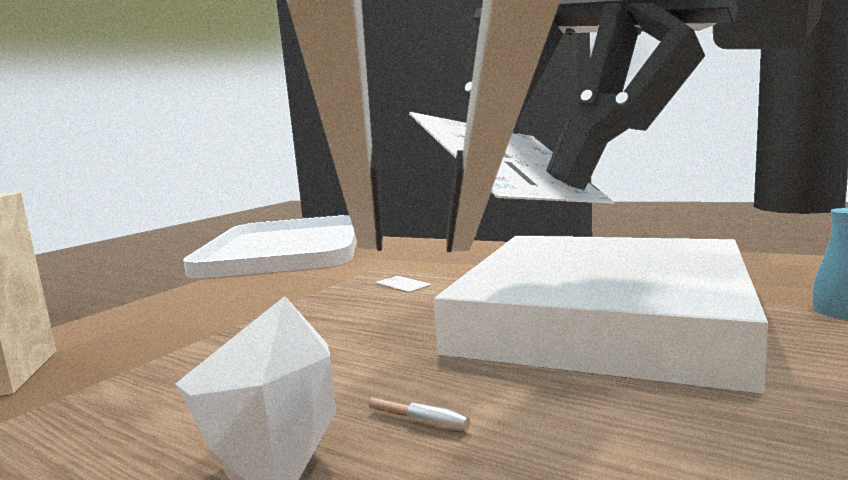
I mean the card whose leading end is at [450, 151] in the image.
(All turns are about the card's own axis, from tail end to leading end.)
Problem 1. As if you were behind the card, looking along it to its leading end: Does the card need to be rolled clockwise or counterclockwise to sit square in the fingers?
Clockwise
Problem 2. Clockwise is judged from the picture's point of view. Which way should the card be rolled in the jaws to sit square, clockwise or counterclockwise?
Counterclockwise
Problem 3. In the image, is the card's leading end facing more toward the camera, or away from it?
Toward
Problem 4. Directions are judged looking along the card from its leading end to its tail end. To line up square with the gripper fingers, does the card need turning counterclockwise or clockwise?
Counterclockwise
